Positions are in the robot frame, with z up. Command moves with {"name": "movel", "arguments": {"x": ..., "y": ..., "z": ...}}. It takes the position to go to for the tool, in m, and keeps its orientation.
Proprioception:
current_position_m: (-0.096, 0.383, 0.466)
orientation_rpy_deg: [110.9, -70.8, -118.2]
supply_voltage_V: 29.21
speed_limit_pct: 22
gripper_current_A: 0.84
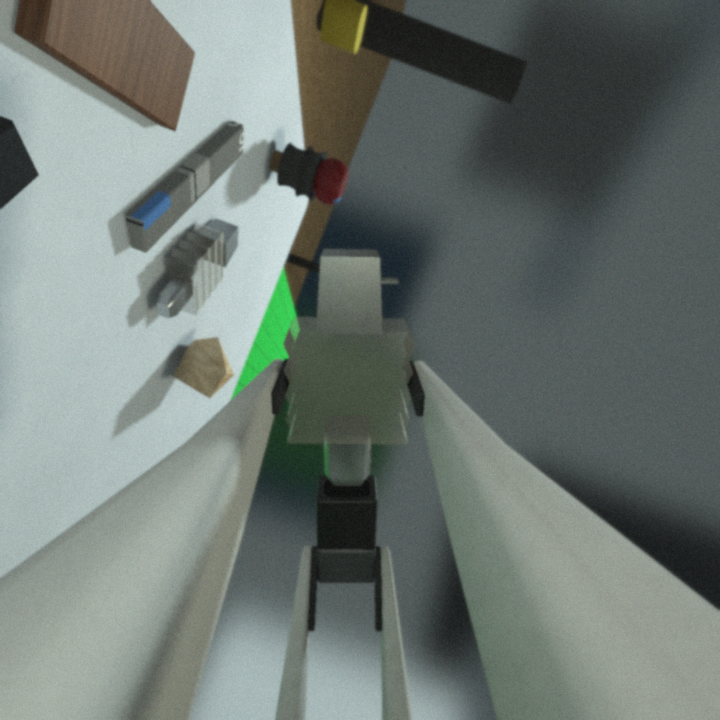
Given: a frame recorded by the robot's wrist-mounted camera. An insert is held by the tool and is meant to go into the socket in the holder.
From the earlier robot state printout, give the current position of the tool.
(-0.096, 0.383, 0.466)
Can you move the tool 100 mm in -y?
{"name": "movel", "arguments": {"x": -0.096, "y": 0.283, "z": 0.466}}
